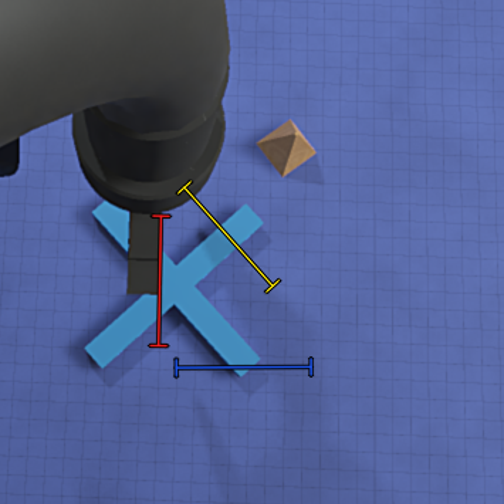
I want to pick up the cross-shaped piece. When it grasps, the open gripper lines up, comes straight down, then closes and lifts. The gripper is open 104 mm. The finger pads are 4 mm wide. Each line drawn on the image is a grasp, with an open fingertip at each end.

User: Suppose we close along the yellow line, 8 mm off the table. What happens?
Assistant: It's held firmly, and lifts cleanly.
